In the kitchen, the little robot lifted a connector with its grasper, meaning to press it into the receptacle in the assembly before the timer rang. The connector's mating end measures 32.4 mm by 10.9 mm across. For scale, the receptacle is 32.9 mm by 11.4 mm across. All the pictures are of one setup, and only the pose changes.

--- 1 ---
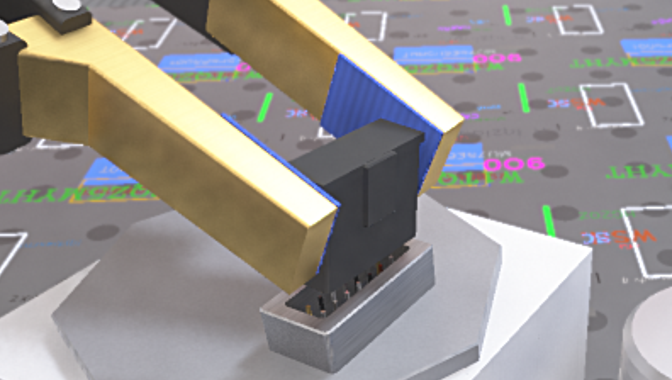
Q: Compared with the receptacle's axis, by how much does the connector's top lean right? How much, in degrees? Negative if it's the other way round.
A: 7
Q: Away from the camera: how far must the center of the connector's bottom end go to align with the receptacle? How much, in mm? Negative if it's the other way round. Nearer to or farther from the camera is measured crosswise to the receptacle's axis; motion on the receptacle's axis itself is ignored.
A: 1.8
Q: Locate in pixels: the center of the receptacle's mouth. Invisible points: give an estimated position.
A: (350, 274)

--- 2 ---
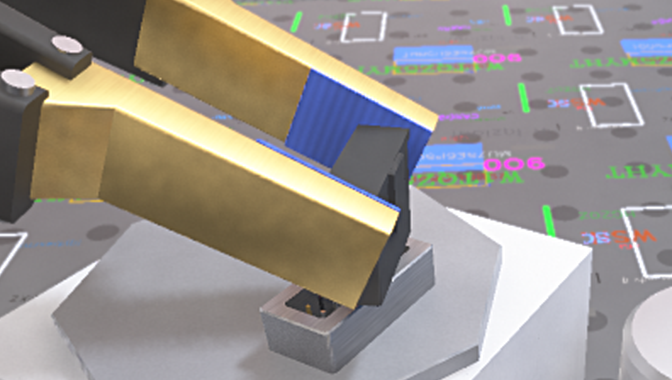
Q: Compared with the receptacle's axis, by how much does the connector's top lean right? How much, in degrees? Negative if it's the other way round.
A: 3
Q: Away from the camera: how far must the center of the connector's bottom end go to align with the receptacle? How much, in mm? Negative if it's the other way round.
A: 2.0
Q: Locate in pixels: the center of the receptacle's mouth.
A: (350, 274)

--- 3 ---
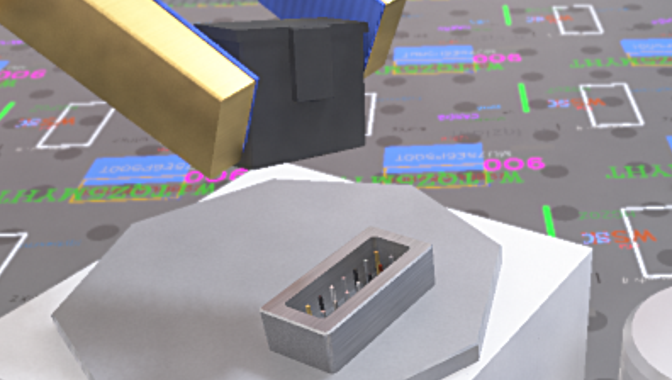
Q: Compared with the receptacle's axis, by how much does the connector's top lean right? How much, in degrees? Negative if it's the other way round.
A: 6
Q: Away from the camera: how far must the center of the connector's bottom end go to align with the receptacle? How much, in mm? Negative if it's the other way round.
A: -3.8
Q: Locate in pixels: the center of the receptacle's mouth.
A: (350, 274)

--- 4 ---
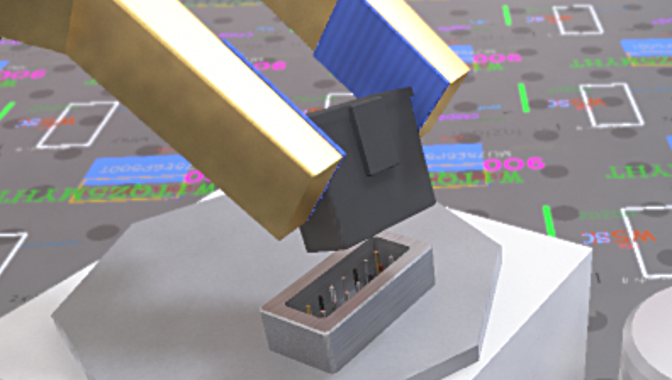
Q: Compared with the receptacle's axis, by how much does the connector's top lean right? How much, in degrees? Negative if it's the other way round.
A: -8
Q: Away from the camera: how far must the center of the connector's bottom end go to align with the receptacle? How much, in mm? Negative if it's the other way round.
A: 7.1
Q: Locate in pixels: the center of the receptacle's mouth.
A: (350, 274)

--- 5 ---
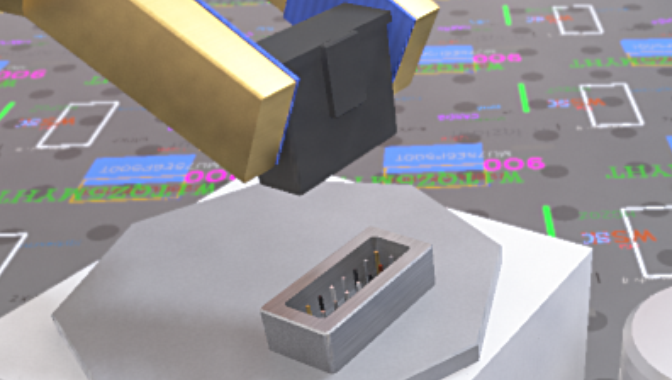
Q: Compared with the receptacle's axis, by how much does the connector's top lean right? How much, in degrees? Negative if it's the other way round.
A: 0
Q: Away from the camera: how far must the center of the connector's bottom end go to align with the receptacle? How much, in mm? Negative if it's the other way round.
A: 0.0
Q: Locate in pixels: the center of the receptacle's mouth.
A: (350, 274)

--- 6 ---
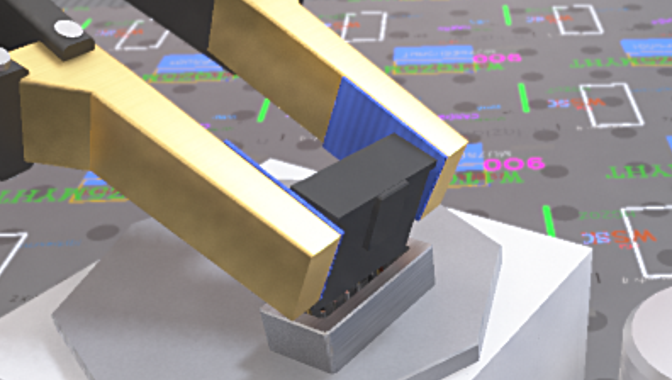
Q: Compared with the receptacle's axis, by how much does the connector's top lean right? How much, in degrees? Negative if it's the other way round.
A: 18
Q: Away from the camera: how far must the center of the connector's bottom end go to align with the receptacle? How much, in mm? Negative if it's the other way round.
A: 3.7
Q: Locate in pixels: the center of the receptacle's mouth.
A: (350, 274)

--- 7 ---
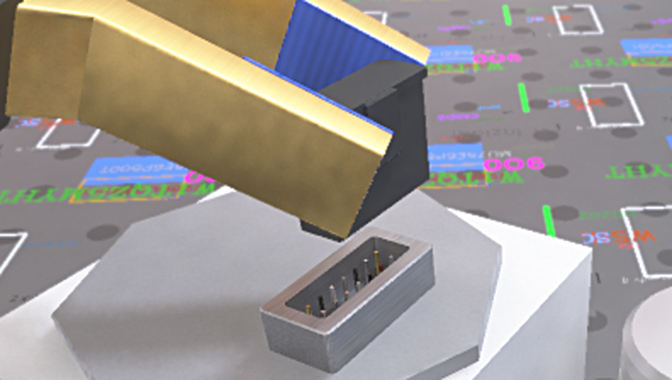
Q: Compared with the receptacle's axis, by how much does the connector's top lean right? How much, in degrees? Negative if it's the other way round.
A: 0
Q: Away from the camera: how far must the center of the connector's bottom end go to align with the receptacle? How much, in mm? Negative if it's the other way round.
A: -1.4
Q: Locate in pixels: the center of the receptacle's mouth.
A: (350, 274)
